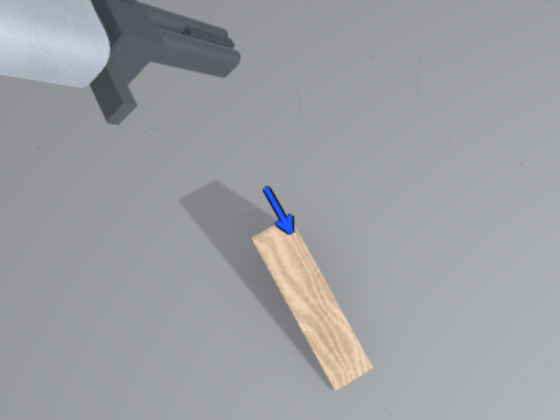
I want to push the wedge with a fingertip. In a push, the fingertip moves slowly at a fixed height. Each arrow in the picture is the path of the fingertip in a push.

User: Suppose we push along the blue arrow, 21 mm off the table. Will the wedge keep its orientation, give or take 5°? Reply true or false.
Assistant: true
